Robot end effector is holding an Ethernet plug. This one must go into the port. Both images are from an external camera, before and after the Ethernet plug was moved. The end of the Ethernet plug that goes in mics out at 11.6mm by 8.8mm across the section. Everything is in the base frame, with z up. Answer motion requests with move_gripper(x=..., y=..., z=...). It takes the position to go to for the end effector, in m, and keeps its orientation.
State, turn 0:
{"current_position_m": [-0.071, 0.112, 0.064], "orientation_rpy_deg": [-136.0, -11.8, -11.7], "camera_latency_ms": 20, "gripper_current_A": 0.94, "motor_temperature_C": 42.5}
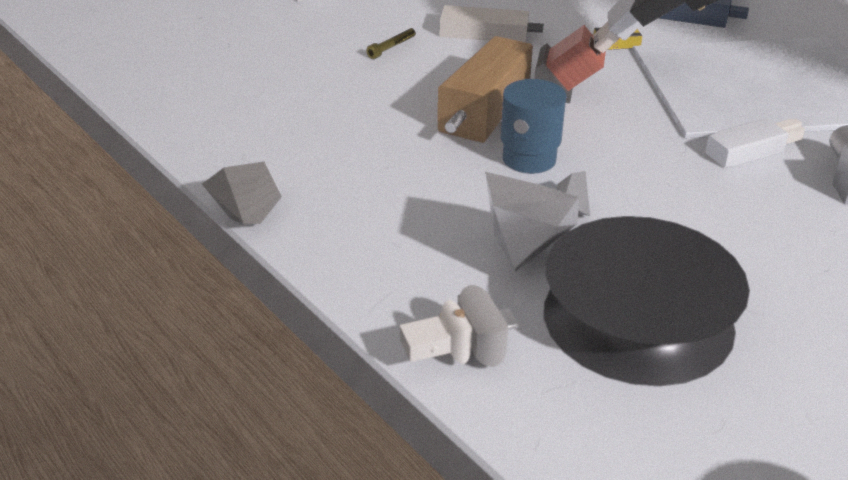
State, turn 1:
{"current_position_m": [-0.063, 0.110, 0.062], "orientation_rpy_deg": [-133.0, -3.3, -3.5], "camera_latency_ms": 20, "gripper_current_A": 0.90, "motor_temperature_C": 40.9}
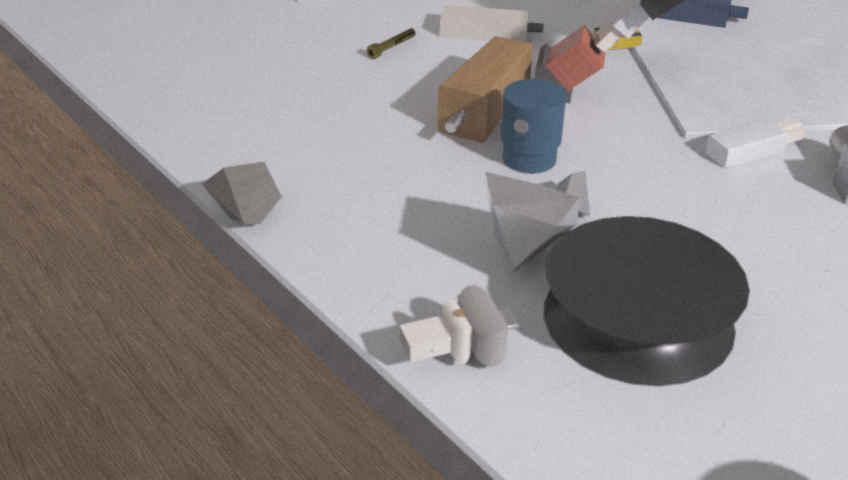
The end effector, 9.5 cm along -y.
move_gripper(x=-0.063, y=0.015, z=0.062)
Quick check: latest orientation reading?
[-133.0, -3.3, -3.5]
